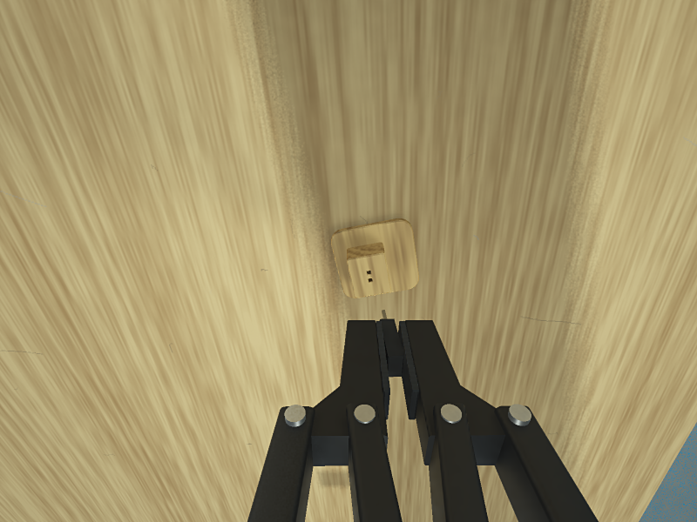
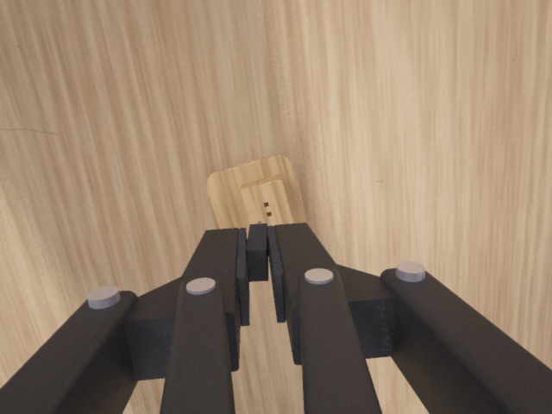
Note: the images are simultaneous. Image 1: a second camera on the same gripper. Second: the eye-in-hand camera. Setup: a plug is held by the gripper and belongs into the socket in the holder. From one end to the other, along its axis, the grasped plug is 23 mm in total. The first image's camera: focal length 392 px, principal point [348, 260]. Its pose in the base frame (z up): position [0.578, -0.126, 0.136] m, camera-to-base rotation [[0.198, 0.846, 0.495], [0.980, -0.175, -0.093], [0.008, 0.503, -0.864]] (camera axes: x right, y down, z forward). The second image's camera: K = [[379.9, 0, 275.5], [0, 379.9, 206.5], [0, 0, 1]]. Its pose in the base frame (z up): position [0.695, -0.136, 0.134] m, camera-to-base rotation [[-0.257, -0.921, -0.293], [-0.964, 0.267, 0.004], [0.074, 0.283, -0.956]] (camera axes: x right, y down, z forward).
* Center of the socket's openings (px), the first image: [369, 276]
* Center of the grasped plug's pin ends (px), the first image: [382, 315]
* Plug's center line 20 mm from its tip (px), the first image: [393, 358]
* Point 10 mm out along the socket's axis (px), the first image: [371, 291]
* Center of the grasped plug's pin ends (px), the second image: [260, 228]
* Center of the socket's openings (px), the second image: [267, 209]
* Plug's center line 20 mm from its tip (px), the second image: [257, 259]
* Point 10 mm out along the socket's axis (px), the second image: [269, 218]
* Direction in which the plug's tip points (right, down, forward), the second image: [-0.01, -0.29, 0.96]
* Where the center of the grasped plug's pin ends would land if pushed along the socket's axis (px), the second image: [258, 206]
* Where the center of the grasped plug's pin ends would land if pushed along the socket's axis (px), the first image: [378, 279]

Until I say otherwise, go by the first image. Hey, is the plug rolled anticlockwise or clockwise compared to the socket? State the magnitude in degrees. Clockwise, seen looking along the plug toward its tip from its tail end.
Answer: Clockwise, 12°

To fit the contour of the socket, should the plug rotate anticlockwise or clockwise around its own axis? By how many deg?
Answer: Anticlockwise, 12°

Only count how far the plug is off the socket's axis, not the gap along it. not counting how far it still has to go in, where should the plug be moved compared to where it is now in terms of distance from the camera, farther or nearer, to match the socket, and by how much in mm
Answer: nearer, 2 mm

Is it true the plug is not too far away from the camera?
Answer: No

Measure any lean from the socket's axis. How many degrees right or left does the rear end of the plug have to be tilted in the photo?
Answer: 4° left.

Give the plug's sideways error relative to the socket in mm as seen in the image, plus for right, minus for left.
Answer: +3 mm

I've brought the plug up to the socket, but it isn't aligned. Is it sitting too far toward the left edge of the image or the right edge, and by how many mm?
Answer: The right edge, 3 mm
